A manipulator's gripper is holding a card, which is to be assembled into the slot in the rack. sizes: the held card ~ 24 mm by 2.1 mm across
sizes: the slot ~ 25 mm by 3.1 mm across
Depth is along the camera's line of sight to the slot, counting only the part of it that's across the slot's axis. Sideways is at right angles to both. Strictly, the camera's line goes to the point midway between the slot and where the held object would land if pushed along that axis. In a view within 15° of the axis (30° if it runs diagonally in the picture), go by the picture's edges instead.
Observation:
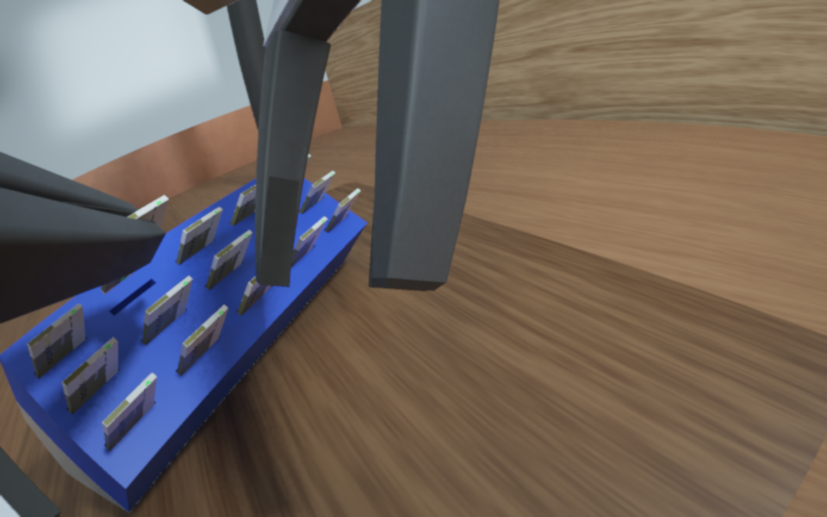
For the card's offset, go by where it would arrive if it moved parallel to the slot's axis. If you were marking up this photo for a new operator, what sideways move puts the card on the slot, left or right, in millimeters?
Right, 3 mm
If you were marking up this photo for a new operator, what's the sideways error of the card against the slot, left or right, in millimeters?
Left, 3 mm
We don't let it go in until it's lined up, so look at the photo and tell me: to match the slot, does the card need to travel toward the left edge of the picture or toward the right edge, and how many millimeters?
Toward the right edge, 3 mm
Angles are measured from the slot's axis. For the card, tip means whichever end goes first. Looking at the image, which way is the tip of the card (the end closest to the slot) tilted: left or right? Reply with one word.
left
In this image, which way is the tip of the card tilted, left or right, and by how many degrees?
Left, 3 degrees
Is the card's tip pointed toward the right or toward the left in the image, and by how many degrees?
Toward the left, 3°
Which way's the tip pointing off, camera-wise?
Away from the camera.
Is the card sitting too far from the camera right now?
No
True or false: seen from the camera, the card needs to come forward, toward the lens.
False
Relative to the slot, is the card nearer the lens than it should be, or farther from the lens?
Nearer
